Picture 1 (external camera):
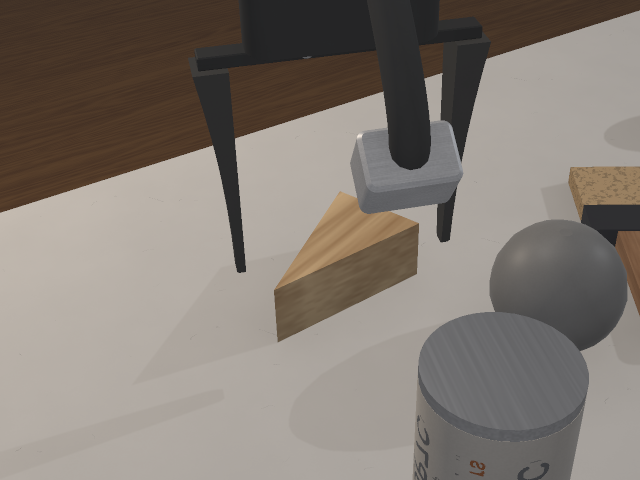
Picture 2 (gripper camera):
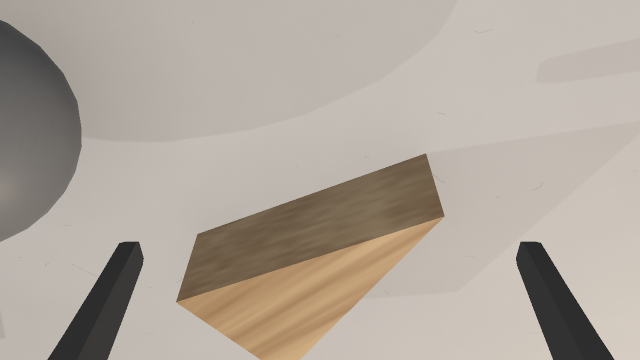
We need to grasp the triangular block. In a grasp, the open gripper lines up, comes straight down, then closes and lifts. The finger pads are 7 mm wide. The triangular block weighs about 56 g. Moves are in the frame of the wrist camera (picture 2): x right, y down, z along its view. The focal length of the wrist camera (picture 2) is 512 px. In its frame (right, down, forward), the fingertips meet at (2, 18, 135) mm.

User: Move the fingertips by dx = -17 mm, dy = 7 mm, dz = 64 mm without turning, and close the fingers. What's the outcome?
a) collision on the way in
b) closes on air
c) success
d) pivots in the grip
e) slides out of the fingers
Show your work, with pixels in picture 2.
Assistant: Open fingertips: (156, 244) and (410, 244)
Their height above the table: 10 mm
Way in: clear.
The fingers overlap it by 27 mm from their tips.
Width at the pads: 68 mm
Once gripped, the pads press on it about 15° from head-on.
Weight: about 56 g
Center of mass: (296, 268), 12 mm horizontally from the middle of where it's gripped
The pads can hold that.
Answer: c
